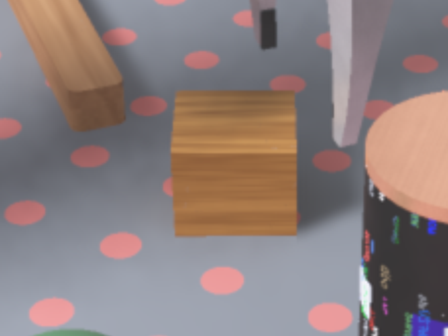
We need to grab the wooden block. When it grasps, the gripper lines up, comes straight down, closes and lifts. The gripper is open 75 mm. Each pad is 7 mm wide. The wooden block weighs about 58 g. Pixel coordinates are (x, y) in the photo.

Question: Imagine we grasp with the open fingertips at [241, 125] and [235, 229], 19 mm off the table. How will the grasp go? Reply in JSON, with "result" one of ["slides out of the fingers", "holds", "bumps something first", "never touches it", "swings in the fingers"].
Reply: {"result": "holds"}
